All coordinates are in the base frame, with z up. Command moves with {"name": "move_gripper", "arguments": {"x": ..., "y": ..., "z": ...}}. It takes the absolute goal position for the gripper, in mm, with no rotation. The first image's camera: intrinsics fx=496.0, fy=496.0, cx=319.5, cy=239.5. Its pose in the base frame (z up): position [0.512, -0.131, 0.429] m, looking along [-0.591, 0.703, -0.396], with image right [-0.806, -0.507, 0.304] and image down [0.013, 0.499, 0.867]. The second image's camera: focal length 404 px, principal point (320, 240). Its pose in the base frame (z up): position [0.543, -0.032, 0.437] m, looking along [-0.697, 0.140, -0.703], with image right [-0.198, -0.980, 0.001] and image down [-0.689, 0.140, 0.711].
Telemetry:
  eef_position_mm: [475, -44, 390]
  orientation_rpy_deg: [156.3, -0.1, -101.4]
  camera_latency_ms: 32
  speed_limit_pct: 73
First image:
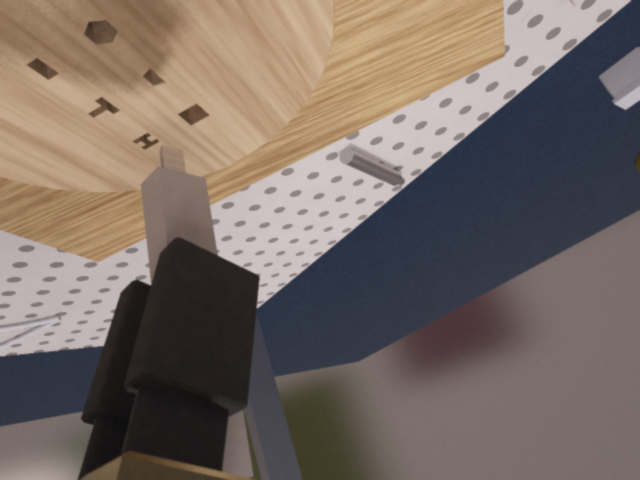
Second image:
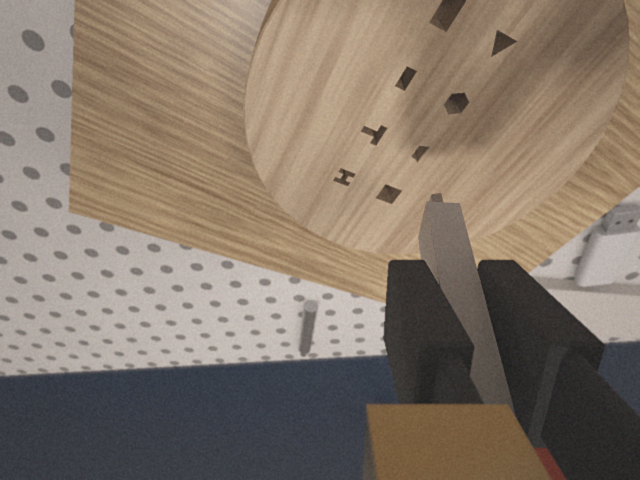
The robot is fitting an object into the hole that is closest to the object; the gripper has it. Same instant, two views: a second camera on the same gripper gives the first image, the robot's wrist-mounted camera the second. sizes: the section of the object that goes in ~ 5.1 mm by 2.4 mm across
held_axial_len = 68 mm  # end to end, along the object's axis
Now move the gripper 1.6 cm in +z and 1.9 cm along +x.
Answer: {"name": "move_gripper", "arguments": {"x": 494, "y": -44, "z": 406}}

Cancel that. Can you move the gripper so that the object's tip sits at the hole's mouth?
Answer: {"name": "move_gripper", "arguments": {"x": 475, "y": -44, "z": 369}}
